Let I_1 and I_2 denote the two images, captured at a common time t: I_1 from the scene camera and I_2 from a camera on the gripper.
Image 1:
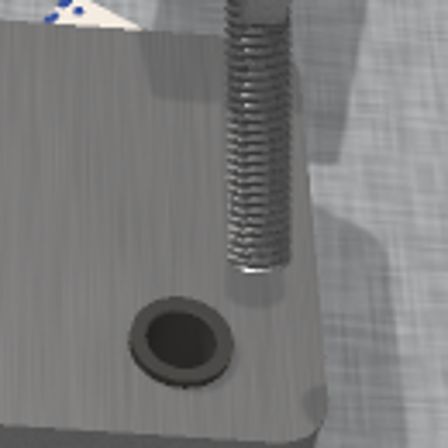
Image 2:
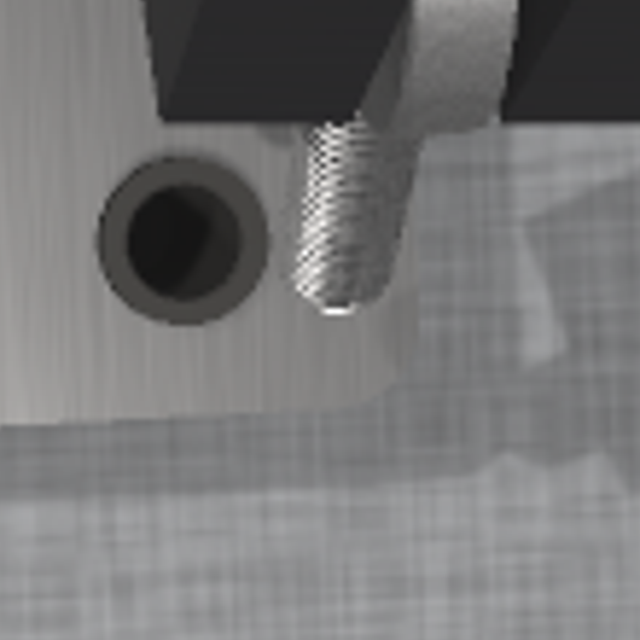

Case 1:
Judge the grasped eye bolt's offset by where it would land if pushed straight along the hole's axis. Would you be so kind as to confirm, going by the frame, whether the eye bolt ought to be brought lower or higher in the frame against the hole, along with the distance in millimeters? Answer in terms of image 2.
Higher, 0.7 mm
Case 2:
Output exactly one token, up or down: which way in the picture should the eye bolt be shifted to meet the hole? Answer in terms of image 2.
up
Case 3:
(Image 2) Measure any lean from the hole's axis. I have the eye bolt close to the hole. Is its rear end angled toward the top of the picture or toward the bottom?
Top
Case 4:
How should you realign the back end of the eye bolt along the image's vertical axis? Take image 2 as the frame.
Tilt it down
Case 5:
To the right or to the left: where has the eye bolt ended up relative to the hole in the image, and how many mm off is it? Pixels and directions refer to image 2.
To the right, 6.3 mm
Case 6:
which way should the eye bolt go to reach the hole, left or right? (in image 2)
left
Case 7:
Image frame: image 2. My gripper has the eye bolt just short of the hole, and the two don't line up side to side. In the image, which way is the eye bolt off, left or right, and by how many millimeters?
Right, 6.3 mm
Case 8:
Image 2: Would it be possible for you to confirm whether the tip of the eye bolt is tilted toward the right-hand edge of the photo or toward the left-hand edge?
It is tilted toward the right-hand edge.
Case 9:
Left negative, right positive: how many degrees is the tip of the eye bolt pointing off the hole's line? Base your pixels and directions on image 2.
10°
